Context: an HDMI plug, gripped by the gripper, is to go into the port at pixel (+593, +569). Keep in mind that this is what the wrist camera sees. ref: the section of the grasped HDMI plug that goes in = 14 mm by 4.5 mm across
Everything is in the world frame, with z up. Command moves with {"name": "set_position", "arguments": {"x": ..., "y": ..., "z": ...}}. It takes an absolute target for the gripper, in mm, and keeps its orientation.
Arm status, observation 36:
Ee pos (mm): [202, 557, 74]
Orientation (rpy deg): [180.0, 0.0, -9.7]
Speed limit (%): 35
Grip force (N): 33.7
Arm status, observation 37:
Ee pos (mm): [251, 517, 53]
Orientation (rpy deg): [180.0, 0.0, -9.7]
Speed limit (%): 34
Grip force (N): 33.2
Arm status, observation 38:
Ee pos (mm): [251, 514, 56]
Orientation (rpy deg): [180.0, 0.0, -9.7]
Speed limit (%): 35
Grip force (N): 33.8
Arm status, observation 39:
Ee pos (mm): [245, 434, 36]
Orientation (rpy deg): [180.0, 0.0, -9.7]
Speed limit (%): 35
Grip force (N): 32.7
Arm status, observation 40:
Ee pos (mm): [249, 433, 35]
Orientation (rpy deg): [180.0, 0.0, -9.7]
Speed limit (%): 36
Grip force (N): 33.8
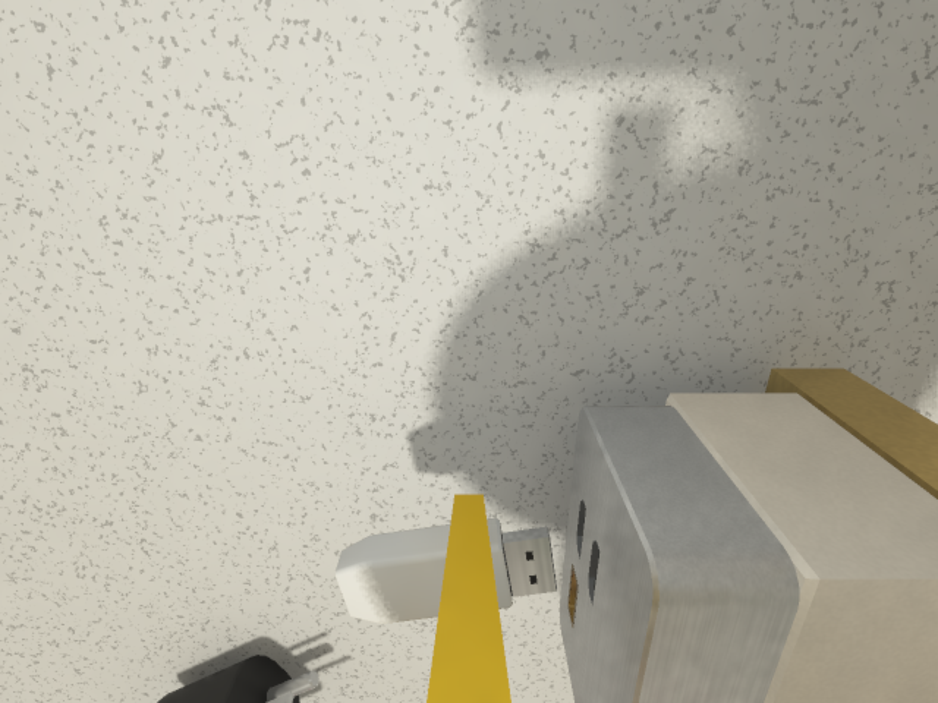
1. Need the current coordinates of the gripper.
[249, 433, 35]
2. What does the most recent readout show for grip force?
33.8 N
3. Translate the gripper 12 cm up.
{"name": "set_position", "arguments": {"x": 249, "y": 433, "z": 155}}
